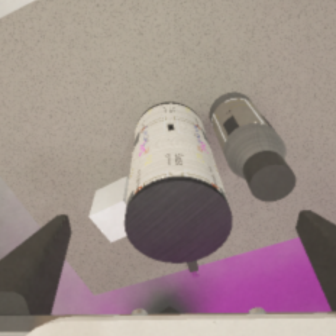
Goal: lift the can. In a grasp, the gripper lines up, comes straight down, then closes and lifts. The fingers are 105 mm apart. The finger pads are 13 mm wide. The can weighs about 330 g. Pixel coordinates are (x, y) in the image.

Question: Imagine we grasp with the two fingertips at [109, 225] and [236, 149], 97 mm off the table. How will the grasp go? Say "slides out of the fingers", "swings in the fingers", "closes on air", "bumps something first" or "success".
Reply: success
